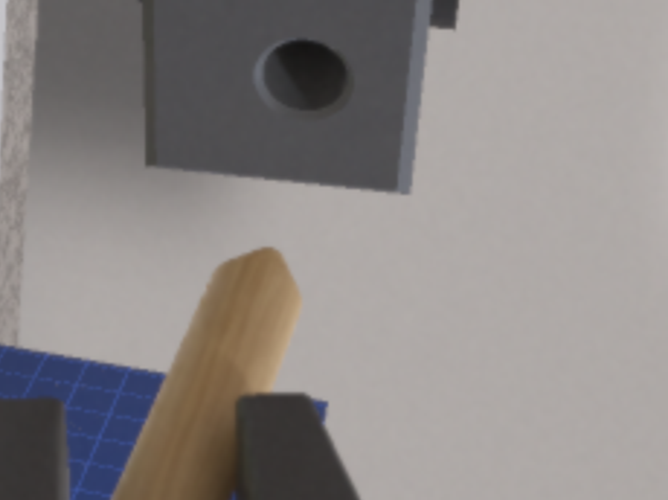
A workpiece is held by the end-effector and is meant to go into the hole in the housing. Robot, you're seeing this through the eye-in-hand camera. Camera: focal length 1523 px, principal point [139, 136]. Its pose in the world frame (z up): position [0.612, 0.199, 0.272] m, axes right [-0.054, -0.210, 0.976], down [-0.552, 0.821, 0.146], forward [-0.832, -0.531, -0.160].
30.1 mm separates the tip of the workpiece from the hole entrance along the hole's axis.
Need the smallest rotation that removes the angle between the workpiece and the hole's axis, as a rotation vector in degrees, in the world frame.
[7, -3, 0]

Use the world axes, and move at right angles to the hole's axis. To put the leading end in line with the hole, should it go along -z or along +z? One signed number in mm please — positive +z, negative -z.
0

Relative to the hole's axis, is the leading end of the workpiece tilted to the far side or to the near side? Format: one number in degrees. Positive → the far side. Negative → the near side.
-1

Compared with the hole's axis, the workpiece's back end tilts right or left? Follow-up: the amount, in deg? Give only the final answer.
7° left

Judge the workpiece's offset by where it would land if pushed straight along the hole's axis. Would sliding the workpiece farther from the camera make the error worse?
Yes

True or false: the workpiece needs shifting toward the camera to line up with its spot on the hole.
True

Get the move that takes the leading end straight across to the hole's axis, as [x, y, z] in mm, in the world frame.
[2.2, -0.8, -0.1]

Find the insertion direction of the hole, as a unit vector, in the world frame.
[-0.34, -0.94, -0.02]

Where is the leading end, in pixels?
[269, 258]

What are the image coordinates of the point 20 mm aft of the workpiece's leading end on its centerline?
[215, 392]

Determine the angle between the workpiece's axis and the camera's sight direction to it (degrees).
43

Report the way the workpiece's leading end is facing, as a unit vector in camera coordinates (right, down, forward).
[0.32, -0.57, 0.76]

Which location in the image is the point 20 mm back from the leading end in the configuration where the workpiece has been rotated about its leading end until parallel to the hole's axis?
[242, 396]

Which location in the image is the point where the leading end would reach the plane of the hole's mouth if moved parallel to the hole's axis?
[302, 96]
